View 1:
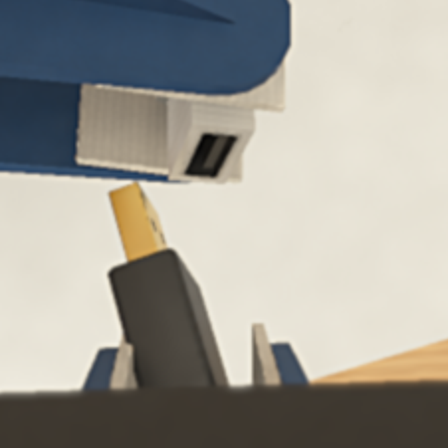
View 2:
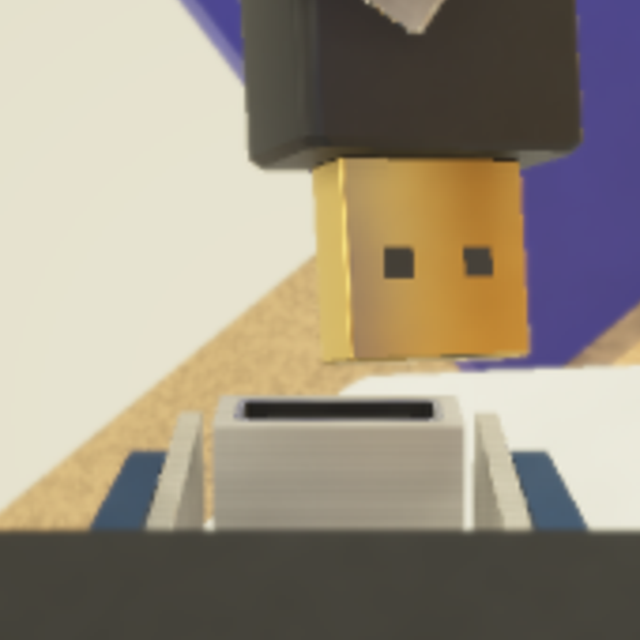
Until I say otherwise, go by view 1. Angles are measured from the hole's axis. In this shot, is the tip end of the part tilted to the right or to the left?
It's tilted to the left.

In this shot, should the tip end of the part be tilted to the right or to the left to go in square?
It should be tilted to the right.

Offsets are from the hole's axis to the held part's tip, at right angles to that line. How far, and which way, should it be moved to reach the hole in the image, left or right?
11 mm right

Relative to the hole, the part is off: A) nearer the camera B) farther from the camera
B

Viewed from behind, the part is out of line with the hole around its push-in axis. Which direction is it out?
Counterclockwise

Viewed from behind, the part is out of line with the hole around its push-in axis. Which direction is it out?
Counterclockwise

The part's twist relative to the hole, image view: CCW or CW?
CCW

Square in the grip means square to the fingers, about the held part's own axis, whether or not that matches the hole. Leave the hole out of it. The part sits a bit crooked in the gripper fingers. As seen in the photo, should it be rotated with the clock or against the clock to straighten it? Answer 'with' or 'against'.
with

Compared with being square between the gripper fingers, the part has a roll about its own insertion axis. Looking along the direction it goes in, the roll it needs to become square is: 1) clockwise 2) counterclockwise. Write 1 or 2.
1
